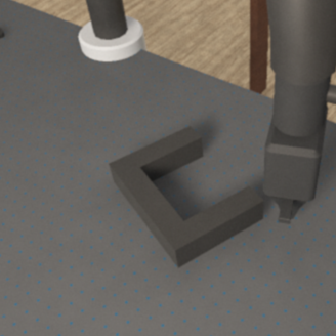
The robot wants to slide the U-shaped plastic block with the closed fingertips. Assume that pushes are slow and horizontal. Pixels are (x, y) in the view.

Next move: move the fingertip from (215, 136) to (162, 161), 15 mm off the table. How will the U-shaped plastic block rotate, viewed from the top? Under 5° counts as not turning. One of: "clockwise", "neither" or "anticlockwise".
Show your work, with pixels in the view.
In the view, it goes mostly left.
The center of mass is at (174, 195).
The push's line passes above the center of mass.
Pushing left, above the center of mass, turns it counterclockwise.
Answer: anticlockwise
